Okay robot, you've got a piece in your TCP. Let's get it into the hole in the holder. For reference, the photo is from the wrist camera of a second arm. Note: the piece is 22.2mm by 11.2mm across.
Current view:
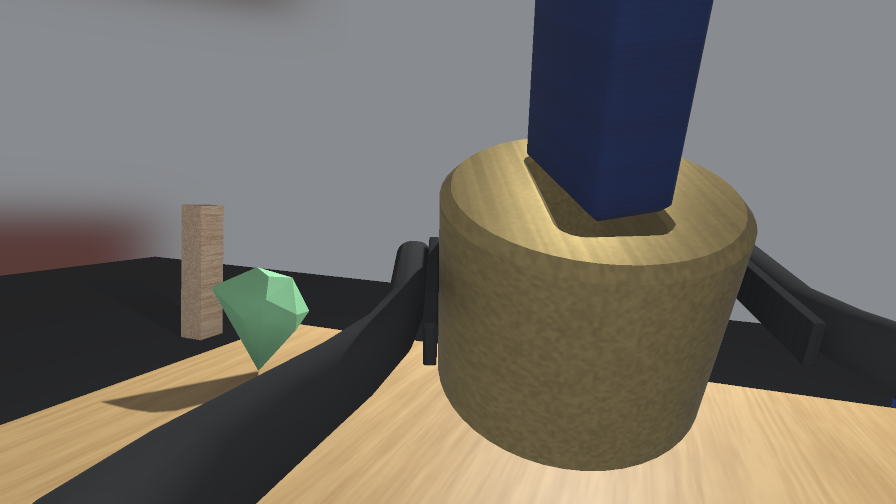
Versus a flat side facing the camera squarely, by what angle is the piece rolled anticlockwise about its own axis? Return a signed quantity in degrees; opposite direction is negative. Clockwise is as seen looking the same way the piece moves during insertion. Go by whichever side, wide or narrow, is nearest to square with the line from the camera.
+30
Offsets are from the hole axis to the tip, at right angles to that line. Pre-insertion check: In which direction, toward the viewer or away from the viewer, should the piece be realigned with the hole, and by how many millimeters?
Away from the viewer, 2.7 mm
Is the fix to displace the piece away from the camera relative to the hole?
Yes
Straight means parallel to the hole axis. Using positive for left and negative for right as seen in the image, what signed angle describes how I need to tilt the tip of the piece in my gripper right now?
2°
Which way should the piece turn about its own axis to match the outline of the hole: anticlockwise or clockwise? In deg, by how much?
Clockwise, 11 degrees
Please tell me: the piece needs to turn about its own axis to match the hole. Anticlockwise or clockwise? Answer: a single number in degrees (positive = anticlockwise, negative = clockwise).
-11
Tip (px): (591, 183)
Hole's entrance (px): (592, 189)
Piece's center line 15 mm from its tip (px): (605, 72)
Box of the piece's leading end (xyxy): [533, 152, 661, 221]
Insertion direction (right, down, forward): [-0.02, 0.85, 0.53]
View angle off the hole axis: 65 degrees
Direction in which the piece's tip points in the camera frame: [0.02, 0.85, 0.53]
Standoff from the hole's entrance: 0.0021 m
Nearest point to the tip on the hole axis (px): (594, 175)
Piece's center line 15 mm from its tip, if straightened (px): (609, 72)
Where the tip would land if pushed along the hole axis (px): (589, 197)
